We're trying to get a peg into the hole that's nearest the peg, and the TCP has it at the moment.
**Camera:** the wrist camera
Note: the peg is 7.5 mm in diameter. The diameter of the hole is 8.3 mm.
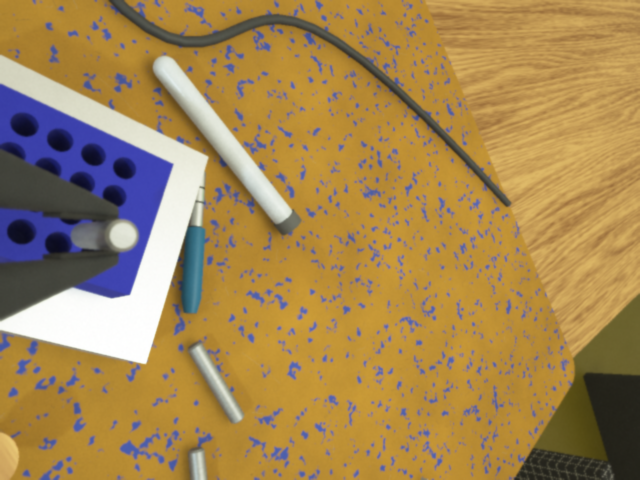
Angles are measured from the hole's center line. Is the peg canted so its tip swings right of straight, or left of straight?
Right

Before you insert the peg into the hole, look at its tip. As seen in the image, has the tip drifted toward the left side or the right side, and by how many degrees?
The right side, 1.6 degrees

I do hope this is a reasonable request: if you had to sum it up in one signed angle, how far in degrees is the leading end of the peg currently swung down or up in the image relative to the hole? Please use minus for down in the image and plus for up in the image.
+9.1°

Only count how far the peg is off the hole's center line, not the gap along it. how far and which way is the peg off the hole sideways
2 mm right
